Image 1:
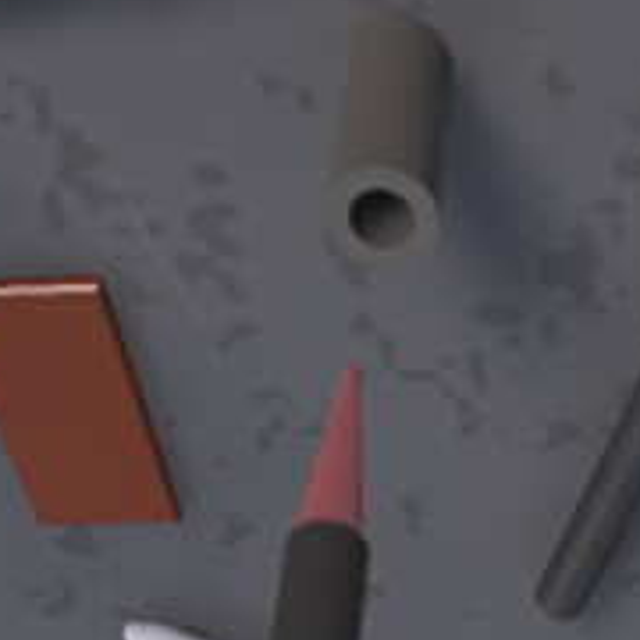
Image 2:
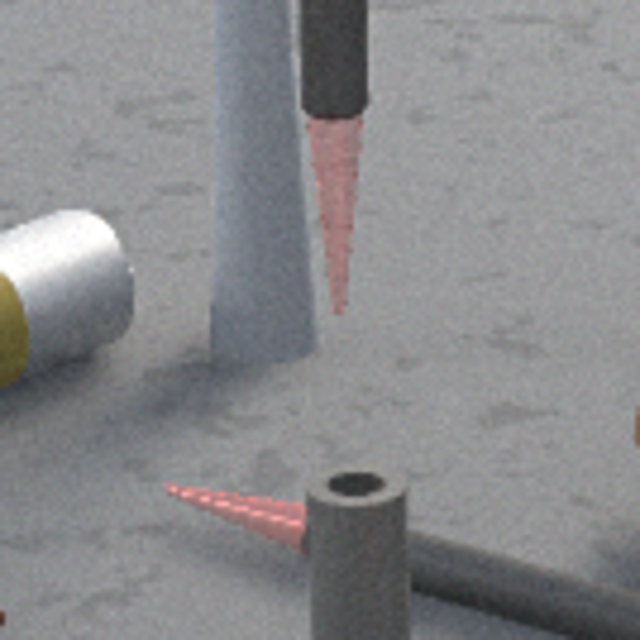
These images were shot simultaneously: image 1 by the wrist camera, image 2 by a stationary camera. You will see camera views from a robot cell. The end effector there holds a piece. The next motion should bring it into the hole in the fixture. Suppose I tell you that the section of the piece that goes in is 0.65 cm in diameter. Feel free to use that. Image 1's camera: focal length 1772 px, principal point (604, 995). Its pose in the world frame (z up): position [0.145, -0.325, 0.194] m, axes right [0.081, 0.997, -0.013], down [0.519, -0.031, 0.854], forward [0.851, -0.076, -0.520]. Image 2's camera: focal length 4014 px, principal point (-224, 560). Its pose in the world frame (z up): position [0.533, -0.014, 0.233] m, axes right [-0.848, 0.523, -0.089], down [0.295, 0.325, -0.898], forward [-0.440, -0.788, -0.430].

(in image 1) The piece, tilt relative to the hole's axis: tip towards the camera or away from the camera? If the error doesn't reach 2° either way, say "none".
none

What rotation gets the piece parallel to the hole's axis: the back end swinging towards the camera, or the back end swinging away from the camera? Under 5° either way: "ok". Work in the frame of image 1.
ok

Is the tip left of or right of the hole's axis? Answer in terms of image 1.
Left

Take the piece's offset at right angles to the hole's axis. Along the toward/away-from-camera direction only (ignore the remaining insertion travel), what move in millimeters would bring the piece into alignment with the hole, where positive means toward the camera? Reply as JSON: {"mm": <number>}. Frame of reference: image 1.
{"mm": 1}

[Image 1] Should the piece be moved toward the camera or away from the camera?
toward the camera
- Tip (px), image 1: (353, 366)
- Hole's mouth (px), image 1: (381, 219)
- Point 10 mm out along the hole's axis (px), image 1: (374, 280)
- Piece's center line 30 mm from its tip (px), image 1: (323, 584)
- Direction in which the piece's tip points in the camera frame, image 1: [0.02, -0.85, 0.53]
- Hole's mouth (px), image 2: (356, 484)
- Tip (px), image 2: (338, 313)
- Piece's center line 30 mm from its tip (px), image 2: (334, 70)
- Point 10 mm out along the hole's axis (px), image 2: (354, 407)
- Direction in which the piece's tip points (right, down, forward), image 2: [0.08, 0.90, 0.42]
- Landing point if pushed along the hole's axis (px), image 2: (344, 483)
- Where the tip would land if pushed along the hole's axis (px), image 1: (371, 227)

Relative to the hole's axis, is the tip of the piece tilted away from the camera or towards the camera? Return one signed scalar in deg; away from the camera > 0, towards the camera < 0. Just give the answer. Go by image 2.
-1
